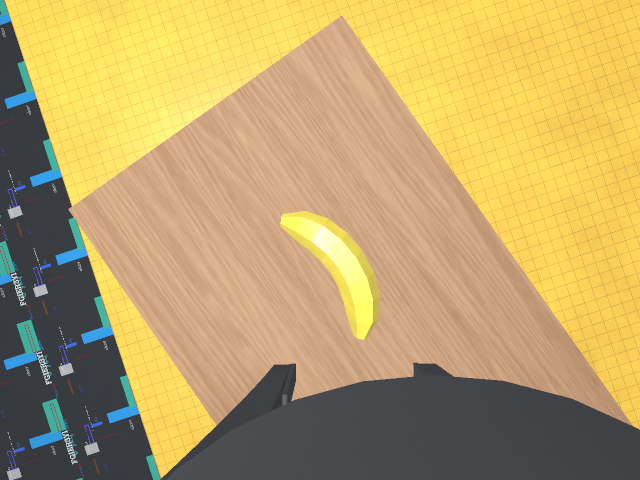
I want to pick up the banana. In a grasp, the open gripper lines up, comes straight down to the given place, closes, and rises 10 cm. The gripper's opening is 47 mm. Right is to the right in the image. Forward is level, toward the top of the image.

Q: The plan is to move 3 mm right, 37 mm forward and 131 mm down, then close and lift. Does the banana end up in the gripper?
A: Yes.

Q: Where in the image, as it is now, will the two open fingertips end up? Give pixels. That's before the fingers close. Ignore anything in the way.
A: [314, 262] and [377, 262]

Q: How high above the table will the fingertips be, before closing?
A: 10 mm
